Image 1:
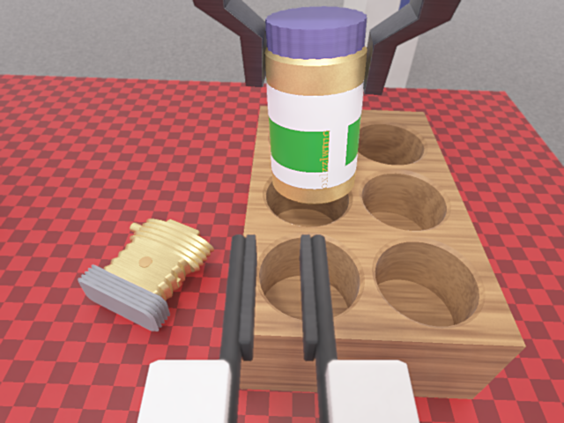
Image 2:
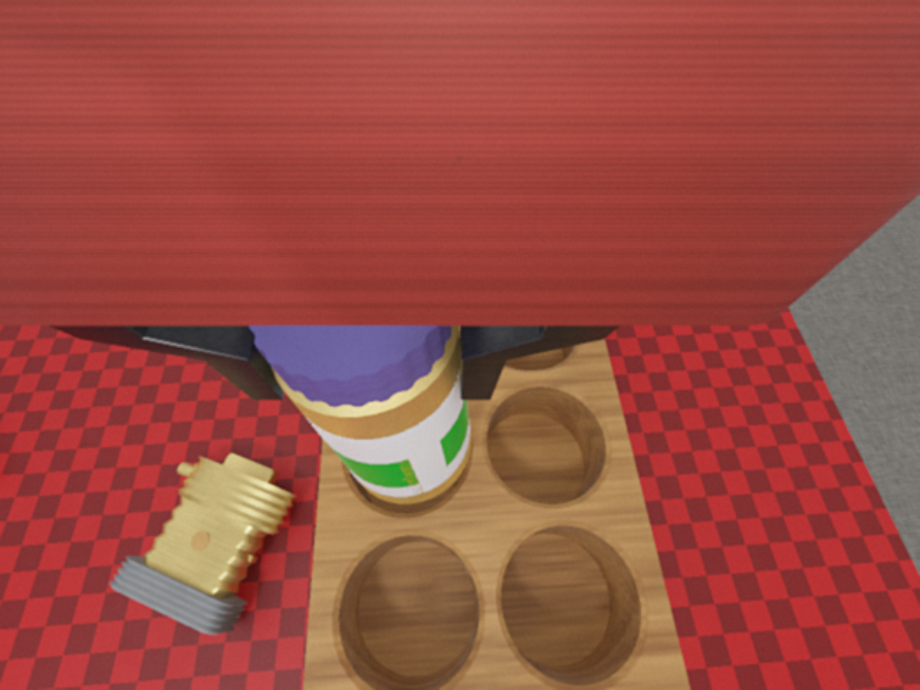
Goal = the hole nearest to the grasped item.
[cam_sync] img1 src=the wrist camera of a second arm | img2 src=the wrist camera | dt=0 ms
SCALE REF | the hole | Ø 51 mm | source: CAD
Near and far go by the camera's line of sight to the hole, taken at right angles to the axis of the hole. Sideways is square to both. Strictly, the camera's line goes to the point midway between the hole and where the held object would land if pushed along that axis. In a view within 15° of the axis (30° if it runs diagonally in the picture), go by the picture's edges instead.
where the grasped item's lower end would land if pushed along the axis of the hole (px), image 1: (311, 194)
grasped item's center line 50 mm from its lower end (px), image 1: (314, 100)
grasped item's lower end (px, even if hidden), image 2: (410, 443)
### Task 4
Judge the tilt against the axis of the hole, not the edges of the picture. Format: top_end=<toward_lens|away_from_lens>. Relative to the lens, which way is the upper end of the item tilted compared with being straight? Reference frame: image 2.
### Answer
top_end=away_from_lens
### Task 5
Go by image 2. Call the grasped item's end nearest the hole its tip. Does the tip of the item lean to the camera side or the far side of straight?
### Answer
It leans to the camera side, by 8°.
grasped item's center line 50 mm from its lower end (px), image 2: (384, 380)
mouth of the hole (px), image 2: (407, 448)
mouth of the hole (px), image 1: (307, 193)
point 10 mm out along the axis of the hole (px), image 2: (404, 442)
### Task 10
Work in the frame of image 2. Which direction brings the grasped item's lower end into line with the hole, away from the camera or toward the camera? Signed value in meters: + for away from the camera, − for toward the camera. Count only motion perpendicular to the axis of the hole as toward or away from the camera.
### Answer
0.002
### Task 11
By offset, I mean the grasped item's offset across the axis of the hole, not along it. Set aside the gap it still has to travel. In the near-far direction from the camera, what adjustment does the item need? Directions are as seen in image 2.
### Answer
Move it farther from the camera.
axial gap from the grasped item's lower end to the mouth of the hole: 0.011 m
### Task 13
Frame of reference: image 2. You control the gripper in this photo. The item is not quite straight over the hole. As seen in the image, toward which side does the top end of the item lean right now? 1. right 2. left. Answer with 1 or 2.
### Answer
2
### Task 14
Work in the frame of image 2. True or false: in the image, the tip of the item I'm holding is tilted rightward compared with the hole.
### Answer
True
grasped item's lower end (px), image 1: (313, 181)
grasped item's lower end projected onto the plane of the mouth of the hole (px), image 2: (413, 450)
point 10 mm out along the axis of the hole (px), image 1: (308, 181)
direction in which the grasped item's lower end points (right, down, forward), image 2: [0.07, 0.55, 0.83]
